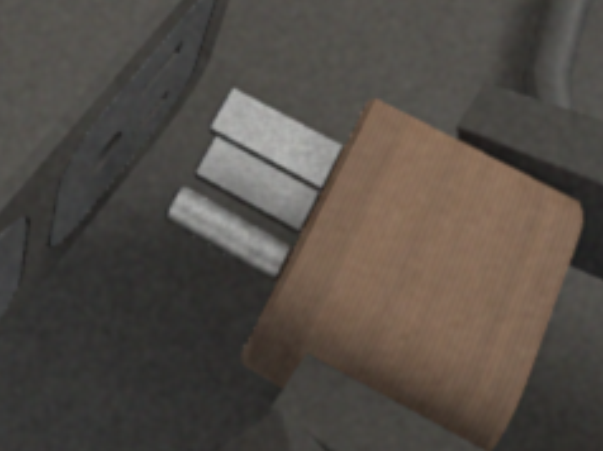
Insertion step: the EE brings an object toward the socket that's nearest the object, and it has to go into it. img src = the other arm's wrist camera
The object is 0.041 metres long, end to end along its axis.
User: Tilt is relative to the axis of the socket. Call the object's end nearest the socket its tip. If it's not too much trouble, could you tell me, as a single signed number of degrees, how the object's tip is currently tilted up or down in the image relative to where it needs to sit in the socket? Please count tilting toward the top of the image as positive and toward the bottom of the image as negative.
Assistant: -7°

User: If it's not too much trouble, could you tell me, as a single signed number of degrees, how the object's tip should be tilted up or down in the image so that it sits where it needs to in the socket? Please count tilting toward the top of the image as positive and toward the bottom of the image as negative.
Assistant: +7°

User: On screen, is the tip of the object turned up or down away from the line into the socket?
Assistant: down

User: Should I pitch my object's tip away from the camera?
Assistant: Yes.
